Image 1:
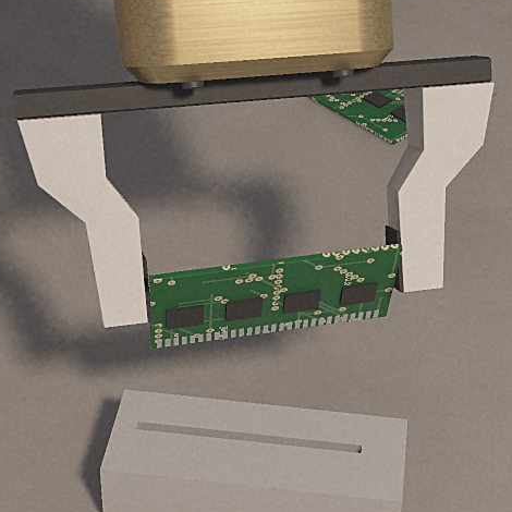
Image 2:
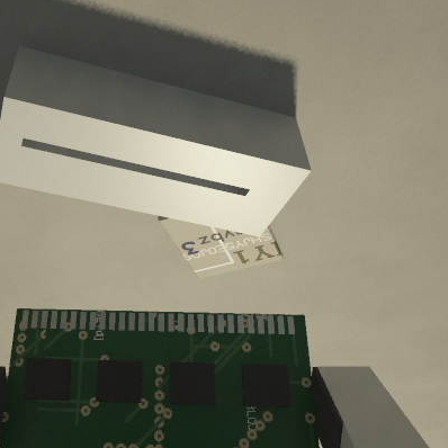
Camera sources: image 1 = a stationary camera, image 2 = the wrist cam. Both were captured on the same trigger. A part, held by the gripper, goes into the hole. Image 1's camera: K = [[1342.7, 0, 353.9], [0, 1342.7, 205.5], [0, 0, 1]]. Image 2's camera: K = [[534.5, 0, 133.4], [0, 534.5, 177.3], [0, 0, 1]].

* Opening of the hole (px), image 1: [248, 437]
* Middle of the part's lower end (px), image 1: [270, 330]
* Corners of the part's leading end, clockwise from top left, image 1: [154, 343], [381, 312], [382, 317], [155, 349]
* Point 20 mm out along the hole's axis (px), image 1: [250, 383]
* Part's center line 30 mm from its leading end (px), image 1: [278, 262]
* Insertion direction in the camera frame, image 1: [-0.07, 0.80, 0.60]
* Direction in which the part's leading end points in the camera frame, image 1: [-0.11, 0.59, 0.80]
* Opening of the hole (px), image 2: [139, 168]
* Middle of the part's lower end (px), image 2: [158, 312]
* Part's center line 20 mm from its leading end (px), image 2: [157, 418]
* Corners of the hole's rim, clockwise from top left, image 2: [23, 138], [250, 189], [245, 196], [21, 146]
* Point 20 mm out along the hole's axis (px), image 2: [139, 230]
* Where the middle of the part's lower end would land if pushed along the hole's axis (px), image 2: [156, 174]
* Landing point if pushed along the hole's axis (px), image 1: [265, 440]
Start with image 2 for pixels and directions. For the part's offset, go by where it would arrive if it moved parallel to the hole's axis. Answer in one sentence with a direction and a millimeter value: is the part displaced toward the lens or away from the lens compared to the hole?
It is displaced 2.0 mm away from the lens.
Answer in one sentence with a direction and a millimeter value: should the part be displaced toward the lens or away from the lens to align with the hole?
It should be displaced 2.0 mm toward the lens.
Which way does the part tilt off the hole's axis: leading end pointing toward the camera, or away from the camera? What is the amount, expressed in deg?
Toward, 16 degrees
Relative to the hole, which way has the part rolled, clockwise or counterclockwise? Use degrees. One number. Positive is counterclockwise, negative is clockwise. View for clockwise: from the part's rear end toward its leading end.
19
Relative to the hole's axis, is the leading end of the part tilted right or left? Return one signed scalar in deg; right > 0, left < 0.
1
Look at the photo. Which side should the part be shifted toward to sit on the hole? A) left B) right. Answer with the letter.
A
